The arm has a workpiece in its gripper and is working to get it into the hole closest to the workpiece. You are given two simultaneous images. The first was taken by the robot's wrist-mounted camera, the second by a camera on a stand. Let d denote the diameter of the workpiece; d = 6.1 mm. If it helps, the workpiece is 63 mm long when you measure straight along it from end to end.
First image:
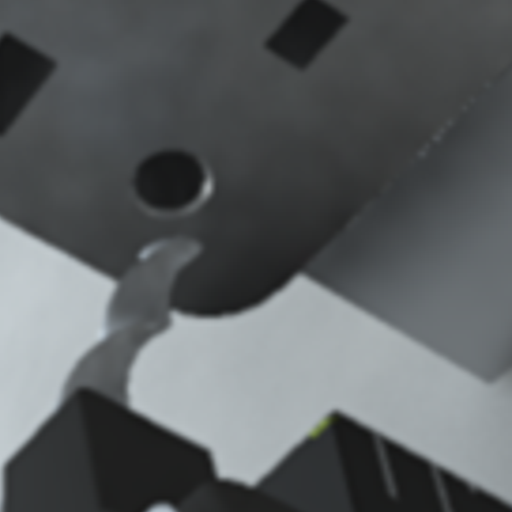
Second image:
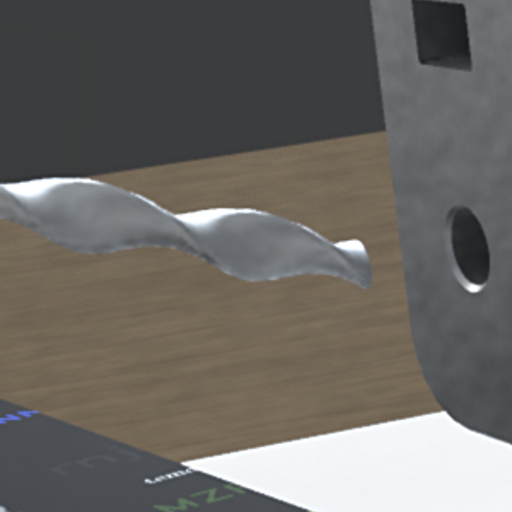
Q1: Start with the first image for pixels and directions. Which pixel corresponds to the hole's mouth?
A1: (170, 184)
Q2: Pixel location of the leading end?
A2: (170, 252)
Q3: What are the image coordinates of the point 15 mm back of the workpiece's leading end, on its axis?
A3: (132, 330)
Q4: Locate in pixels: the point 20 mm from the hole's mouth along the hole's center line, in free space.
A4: (184, 320)
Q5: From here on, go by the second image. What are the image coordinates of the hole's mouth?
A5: (466, 248)
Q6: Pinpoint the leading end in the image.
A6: (360, 264)
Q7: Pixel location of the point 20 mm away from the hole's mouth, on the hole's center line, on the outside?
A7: (266, 294)
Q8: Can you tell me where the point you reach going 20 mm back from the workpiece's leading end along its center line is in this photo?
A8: (151, 228)
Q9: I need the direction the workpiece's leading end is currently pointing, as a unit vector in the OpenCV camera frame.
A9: [0.77, 0.15, 0.62]
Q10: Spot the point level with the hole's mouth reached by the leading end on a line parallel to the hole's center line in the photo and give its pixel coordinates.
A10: (464, 241)
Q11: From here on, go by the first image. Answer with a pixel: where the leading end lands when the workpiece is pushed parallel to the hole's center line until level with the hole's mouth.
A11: (163, 182)
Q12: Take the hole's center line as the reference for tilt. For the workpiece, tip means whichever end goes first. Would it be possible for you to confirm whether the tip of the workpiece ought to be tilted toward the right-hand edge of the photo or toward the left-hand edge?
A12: It ought to be tilted toward the left-hand edge.
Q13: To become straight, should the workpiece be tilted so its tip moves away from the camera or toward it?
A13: It should be tilted so its tip moves toward the camera.
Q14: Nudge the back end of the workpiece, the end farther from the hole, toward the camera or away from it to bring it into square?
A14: Away from it
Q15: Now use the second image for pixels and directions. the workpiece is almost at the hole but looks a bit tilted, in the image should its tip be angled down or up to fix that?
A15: its tip should be angled up.
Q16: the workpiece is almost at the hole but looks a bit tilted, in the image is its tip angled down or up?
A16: its tip is angled down.
